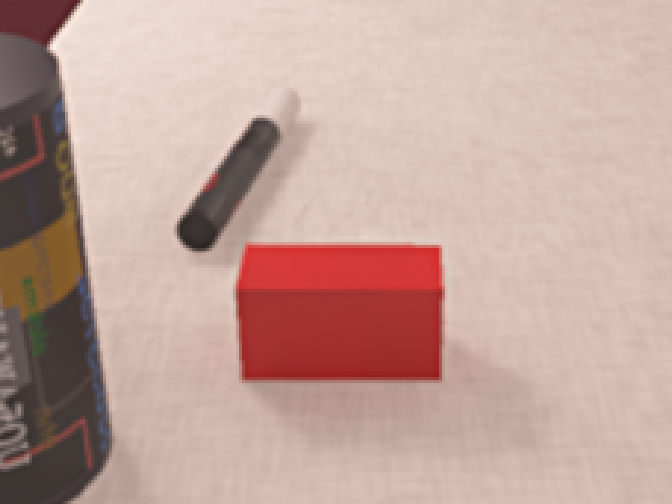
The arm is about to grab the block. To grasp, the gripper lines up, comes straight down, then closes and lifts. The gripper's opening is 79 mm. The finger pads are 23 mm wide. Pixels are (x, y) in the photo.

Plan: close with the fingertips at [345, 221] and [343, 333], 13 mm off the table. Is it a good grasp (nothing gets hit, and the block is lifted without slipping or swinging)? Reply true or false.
false
